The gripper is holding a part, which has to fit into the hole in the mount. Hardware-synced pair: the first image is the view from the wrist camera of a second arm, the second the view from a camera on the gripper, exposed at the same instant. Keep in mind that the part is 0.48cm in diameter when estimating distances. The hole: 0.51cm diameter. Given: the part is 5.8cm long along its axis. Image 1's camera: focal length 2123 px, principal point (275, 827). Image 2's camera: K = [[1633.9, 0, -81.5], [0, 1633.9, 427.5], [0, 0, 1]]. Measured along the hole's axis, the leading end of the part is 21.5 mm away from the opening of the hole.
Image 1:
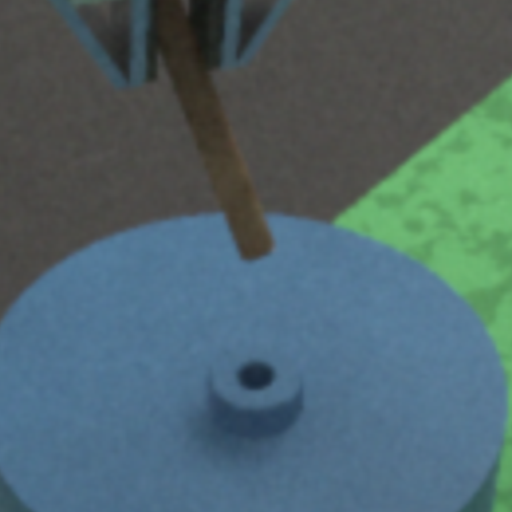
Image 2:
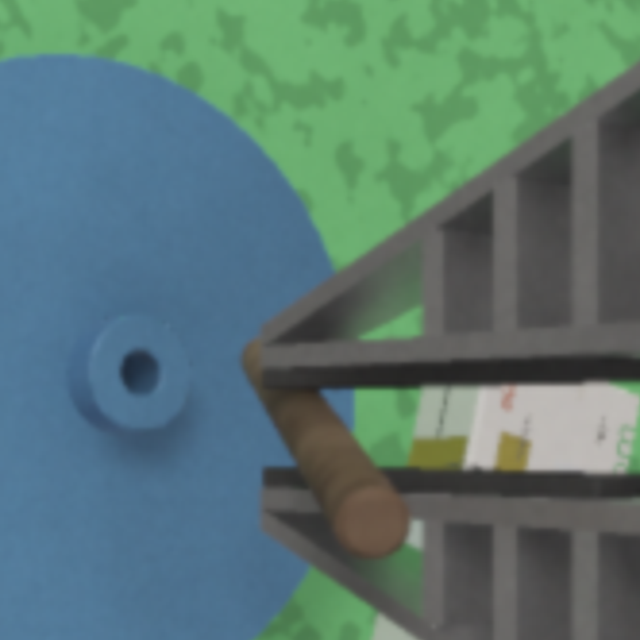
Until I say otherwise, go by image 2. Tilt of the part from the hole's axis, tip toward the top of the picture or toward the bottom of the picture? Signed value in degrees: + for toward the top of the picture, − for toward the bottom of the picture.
11
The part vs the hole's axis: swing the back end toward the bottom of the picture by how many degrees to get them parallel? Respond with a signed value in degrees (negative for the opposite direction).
-11
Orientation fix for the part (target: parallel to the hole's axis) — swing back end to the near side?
no
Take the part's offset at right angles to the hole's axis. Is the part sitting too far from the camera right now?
Yes
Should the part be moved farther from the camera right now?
No
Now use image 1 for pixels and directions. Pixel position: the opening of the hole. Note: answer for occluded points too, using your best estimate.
(255, 375)
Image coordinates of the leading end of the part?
(259, 254)
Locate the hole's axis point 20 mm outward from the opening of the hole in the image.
(257, 259)
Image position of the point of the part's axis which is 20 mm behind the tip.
(201, 104)
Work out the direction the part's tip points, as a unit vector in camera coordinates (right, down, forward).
[0.36, 0.79, 0.49]
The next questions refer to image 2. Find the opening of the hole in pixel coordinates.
(142, 373)
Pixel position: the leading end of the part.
(264, 358)
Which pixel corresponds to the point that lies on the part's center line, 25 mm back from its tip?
(300, 414)
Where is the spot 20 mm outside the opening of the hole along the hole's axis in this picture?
(248, 359)
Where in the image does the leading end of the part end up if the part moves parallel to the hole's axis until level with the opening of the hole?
(149, 373)
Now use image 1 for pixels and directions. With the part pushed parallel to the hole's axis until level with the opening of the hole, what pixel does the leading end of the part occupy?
(257, 379)
